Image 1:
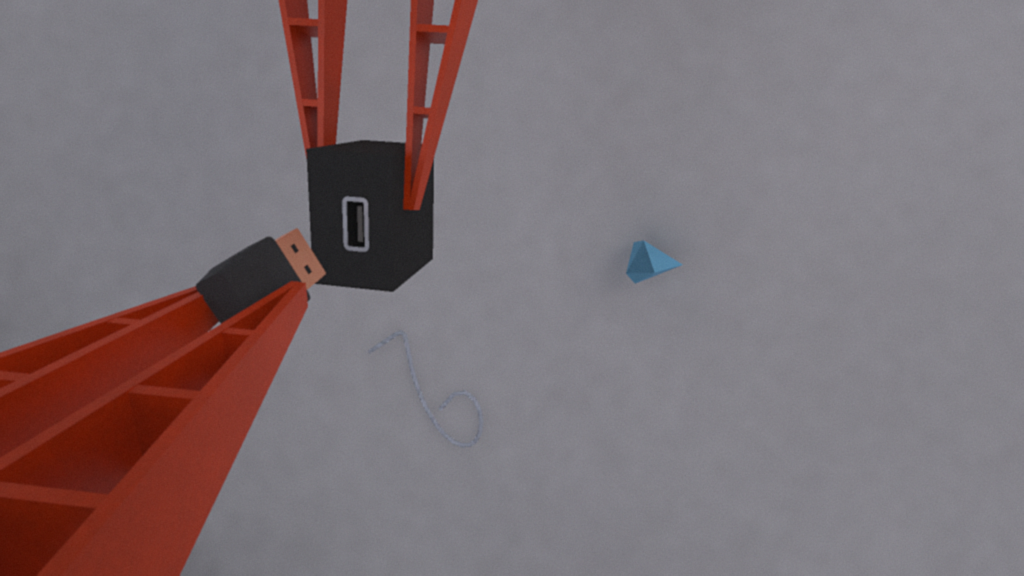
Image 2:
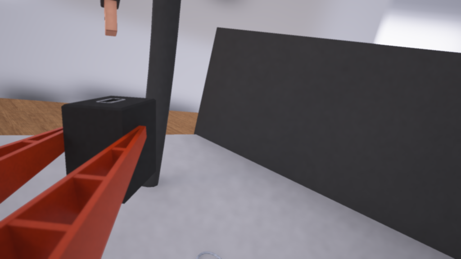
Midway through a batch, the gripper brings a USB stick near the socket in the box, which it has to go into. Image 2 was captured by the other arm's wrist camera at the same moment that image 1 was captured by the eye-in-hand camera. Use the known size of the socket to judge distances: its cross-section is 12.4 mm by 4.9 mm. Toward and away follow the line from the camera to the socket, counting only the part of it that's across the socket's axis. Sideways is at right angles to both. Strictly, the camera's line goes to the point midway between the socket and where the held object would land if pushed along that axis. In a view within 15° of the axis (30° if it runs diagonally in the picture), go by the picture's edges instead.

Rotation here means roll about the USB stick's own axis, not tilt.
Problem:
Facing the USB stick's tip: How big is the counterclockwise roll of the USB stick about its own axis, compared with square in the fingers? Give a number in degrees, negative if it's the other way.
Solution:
-29
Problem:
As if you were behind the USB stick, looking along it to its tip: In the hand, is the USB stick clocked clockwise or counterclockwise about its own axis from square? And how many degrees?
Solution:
Counterclockwise, 29 degrees
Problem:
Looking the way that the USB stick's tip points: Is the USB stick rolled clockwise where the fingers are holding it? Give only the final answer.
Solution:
No
